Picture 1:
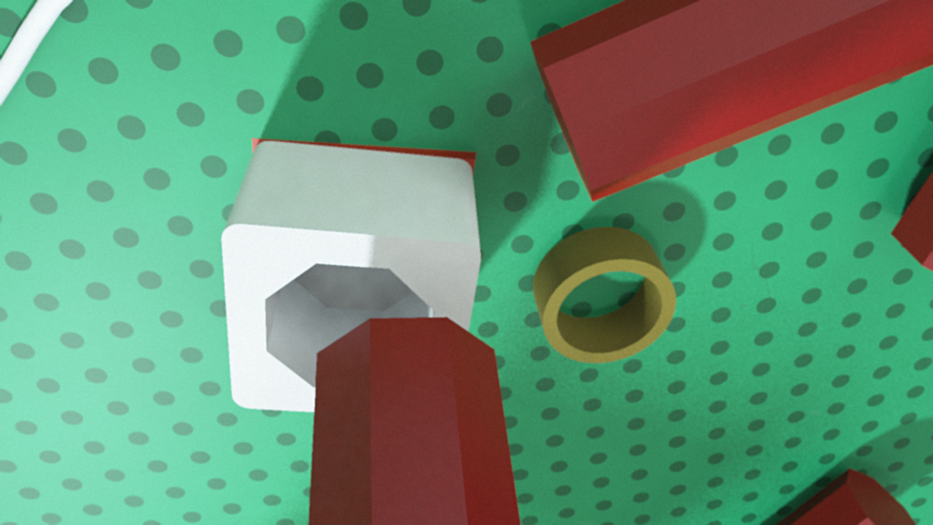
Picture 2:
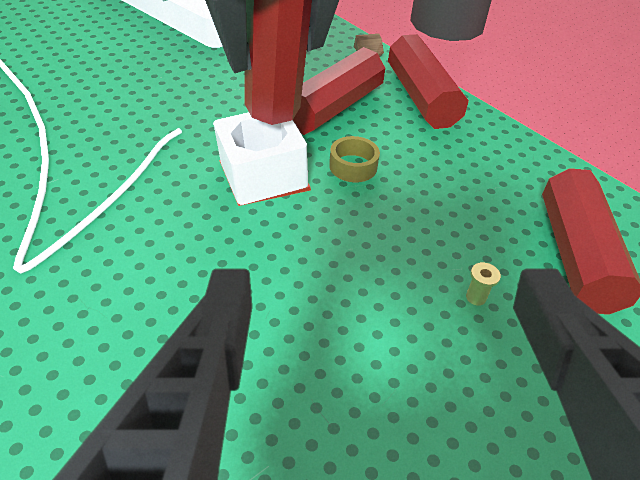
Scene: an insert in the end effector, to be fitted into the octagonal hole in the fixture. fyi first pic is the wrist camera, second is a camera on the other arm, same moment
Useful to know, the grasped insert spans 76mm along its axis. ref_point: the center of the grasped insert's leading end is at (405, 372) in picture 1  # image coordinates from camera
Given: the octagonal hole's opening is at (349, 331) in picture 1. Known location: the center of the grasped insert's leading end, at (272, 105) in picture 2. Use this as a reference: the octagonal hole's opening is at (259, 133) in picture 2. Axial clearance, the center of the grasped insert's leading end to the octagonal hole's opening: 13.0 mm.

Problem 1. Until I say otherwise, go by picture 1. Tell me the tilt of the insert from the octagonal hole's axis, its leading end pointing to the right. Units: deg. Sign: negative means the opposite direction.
-4

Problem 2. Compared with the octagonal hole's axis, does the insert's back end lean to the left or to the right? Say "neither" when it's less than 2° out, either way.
right

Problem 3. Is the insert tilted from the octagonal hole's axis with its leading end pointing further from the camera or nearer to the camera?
nearer

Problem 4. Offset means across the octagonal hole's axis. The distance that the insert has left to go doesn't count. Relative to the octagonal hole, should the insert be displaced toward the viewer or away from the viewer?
Away from the viewer

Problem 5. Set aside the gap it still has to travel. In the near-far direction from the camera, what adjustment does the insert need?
Move it farther from the camera.

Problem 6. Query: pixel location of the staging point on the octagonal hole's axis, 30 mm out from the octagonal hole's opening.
(332, 469)

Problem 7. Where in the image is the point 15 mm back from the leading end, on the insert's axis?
(409, 456)

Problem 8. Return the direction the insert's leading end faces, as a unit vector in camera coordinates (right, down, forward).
[-0.09, -0.72, 0.69]

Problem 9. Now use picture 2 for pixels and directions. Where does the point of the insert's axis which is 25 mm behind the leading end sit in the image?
(274, 67)

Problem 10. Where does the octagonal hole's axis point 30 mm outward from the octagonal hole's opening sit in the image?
(253, 84)

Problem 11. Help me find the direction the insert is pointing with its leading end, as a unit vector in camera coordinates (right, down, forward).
[-0.11, 0.57, 0.81]

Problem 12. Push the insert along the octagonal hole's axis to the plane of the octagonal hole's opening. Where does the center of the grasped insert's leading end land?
(274, 125)

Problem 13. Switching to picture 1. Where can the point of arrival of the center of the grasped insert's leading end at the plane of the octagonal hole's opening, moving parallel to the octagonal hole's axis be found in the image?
(407, 320)

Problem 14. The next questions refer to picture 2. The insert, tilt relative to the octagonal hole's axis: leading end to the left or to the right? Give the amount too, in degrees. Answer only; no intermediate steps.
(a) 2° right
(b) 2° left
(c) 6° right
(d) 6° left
d

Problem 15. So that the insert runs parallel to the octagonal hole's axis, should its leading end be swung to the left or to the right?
right
